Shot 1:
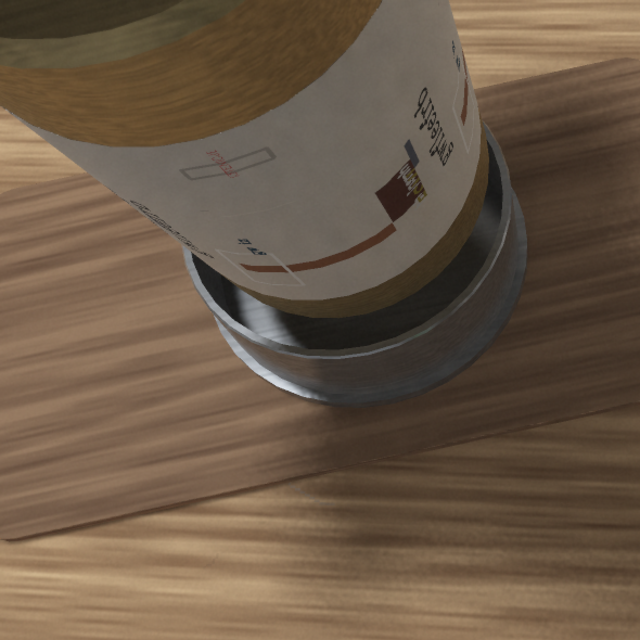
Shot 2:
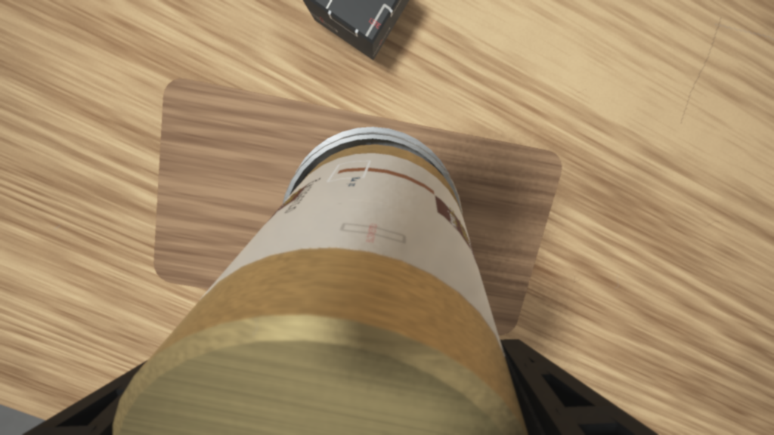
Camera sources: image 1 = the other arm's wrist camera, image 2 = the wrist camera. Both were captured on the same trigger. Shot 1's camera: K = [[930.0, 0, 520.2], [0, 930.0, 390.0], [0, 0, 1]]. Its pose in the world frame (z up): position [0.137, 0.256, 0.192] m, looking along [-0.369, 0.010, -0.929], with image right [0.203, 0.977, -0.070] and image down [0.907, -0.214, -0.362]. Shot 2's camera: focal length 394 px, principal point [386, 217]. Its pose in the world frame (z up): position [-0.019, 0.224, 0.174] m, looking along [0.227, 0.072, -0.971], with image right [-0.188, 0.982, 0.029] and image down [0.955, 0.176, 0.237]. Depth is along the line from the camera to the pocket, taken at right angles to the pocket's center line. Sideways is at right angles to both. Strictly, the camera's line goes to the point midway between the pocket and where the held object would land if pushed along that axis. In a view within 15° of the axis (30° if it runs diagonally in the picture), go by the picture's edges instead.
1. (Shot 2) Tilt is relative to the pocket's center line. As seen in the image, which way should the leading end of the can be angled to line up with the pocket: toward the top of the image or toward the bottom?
bottom
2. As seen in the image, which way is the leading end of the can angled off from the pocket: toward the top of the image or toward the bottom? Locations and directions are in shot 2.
top
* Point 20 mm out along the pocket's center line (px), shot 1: [318, 147]
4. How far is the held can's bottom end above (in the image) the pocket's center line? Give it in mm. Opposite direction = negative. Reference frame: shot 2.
1.9
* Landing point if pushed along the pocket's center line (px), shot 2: [376, 221]
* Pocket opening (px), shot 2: [372, 226]
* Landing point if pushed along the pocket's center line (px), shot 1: [349, 194]
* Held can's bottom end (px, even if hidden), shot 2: [376, 226]
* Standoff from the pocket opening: 7.1 mm
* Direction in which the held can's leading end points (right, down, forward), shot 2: [0.06, -0.39, 0.92]
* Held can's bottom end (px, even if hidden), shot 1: [340, 175]
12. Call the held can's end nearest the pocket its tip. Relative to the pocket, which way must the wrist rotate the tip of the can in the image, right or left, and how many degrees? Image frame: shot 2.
Left, 5.2 degrees
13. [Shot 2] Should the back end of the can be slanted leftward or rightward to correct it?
It should be slanted rightward.
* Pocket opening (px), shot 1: [344, 204]
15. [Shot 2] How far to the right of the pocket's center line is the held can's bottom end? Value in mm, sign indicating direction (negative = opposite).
1.7
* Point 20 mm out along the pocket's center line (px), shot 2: [371, 241]
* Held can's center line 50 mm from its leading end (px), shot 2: [359, 306]
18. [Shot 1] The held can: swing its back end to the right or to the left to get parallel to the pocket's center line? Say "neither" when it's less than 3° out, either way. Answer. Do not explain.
Right
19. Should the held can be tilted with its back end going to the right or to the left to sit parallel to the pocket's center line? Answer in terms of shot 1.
Right
